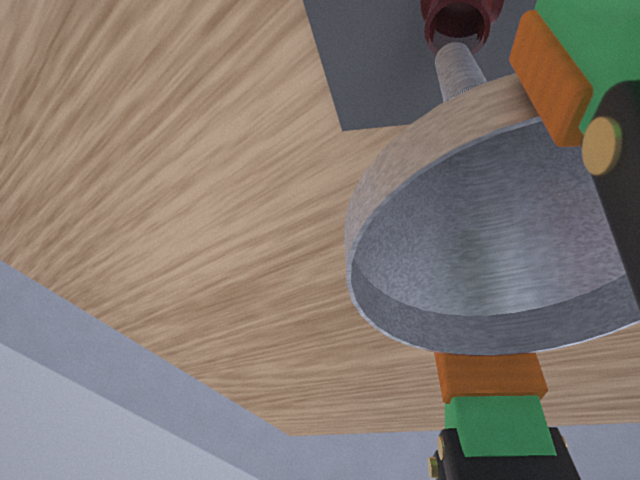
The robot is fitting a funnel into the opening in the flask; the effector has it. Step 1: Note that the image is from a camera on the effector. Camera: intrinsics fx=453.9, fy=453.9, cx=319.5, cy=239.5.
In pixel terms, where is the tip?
(452, 59)
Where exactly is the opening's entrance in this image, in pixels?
(456, 30)
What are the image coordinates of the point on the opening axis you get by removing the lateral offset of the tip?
(451, 58)
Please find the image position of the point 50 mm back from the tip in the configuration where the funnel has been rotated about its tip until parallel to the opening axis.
(432, 177)
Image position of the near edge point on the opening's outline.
(461, 2)
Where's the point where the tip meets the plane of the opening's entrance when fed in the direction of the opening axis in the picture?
(456, 31)
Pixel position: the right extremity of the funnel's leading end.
(469, 58)
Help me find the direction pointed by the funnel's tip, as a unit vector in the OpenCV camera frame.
[0.00, -0.75, 0.66]
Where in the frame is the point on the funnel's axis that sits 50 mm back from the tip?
(500, 181)
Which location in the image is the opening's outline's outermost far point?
(452, 56)
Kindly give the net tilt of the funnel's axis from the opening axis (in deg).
15°
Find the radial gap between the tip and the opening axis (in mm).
0.2 mm
